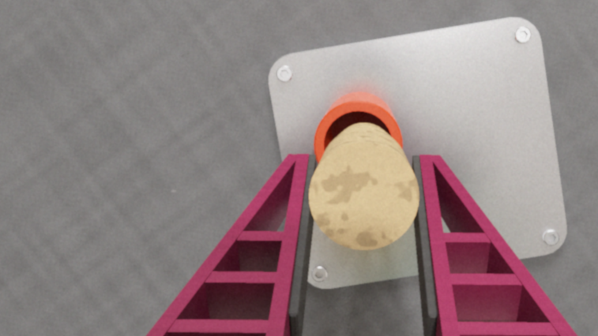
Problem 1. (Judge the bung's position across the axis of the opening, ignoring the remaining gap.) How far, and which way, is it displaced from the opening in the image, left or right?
1 mm right
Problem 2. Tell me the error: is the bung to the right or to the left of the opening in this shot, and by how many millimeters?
To the right, 1 millimeter
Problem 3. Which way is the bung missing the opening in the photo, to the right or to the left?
It's missing it to the right.
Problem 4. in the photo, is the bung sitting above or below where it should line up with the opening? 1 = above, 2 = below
1
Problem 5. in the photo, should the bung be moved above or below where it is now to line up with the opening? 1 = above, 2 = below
2
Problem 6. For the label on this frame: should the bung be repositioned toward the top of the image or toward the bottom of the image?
Bottom
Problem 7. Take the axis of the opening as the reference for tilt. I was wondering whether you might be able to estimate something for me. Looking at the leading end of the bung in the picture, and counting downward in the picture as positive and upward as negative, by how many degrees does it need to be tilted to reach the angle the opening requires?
+2°
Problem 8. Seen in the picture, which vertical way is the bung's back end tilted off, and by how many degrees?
Down, 2°
